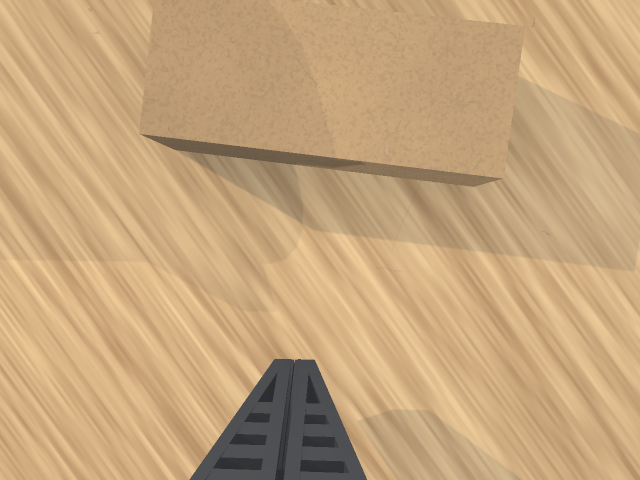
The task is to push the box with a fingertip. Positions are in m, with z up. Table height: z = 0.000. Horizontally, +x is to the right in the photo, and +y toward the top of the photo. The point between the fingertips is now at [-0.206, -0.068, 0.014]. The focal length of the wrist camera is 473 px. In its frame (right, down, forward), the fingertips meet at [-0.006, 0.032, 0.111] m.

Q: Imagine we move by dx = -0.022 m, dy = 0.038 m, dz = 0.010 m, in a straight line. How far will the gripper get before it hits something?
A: All the way

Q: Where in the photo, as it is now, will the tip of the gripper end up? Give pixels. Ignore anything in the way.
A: [185, 212]
